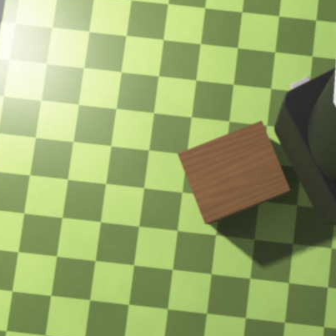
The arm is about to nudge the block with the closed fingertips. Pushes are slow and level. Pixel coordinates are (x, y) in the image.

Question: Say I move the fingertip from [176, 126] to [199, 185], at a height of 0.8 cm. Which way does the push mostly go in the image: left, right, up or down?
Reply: down

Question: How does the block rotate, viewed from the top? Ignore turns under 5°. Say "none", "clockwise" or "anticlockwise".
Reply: anticlockwise
